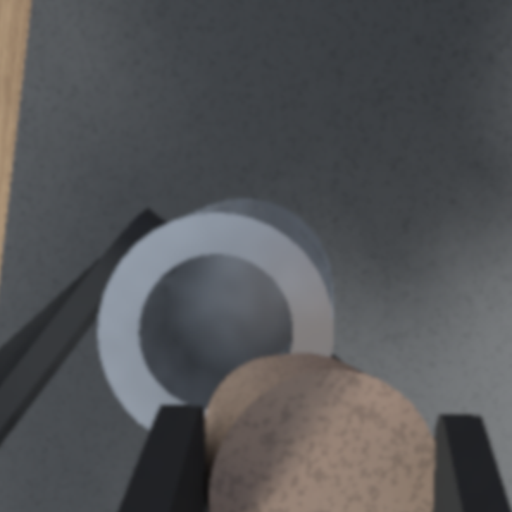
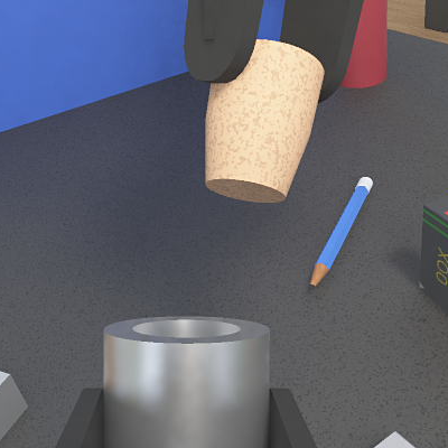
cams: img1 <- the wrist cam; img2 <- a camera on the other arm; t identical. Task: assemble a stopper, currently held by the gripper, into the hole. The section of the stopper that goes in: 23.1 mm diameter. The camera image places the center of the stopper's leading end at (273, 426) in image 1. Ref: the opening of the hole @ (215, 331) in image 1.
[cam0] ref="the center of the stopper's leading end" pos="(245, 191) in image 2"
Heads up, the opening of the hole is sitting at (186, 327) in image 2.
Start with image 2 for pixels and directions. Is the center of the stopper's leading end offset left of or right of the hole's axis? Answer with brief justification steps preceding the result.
Leading end at (245, 191), hole at (186, 327)
Gap along the axis ≈ 29.6 mm
Pushed straight in, it lands at (244, 327)
Its miss has a component of 57.8 px right
Scale that way ≈ 4.61 px/mm
Offset = 57.8 / 4.61 = 12.5 mm
So: right
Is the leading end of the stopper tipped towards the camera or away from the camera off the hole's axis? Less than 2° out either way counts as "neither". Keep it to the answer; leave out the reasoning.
towards
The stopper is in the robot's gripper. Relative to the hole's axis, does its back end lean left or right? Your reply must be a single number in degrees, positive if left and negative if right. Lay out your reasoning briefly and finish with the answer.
Leading end at (245, 191)
20 mm back along its center line: (261, 104)
If it were straight, that would be at (245, 98)
The difference has a component of 17.0 px right
At about 4.59 px/mm, that's 17.0 / 4.59 = 3.7 mm
Its back end leans asin(3.7 / 20) = 11° that way, so its leading end points left
So: -11
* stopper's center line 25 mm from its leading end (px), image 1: (319, 480)
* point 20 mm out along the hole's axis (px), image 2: (187, 235)
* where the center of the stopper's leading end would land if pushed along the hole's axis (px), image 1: (283, 381)
